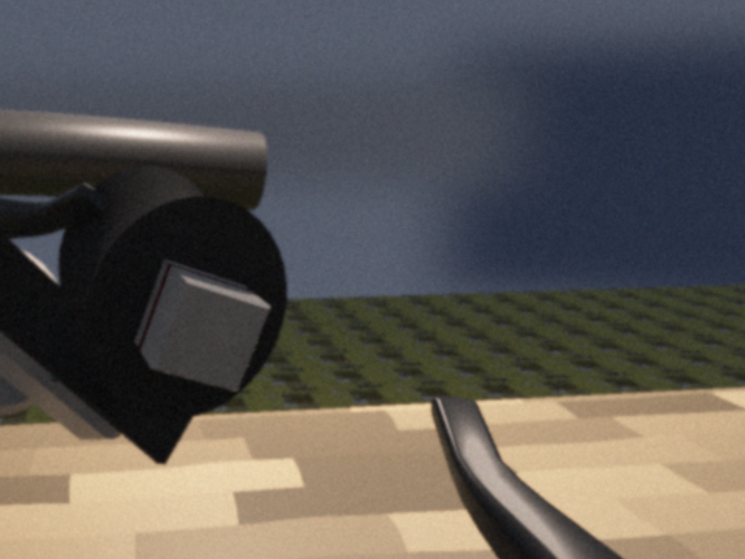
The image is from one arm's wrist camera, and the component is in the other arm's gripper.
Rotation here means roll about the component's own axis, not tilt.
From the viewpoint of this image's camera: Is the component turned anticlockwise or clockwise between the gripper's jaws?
Anticlockwise

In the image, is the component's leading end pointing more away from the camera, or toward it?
Toward
